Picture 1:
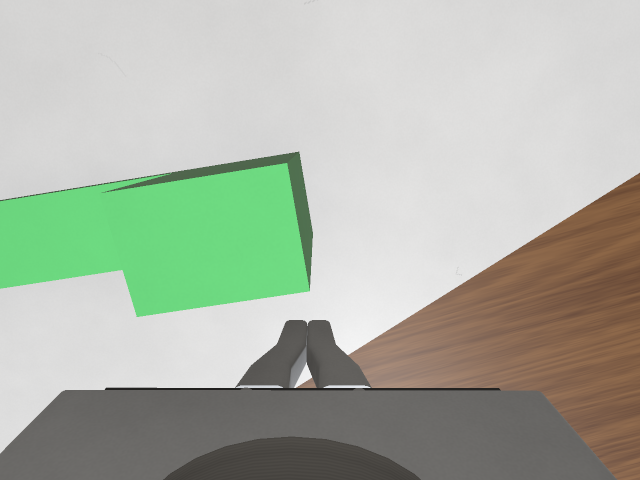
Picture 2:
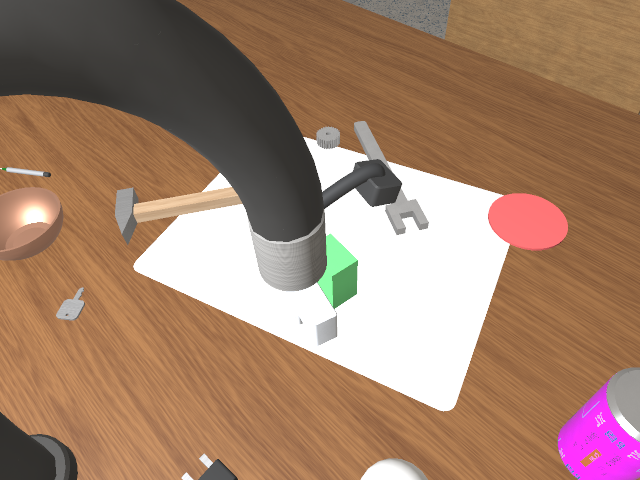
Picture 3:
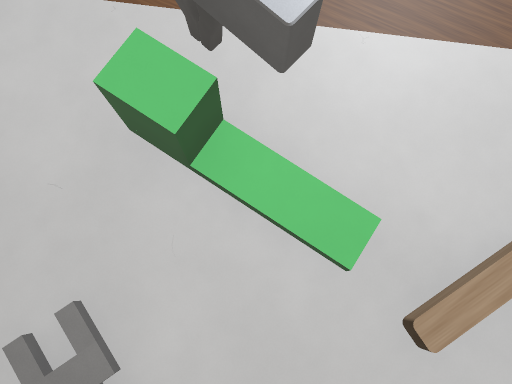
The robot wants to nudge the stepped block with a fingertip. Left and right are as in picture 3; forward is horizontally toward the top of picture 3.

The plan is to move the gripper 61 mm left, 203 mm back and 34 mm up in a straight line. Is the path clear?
No.
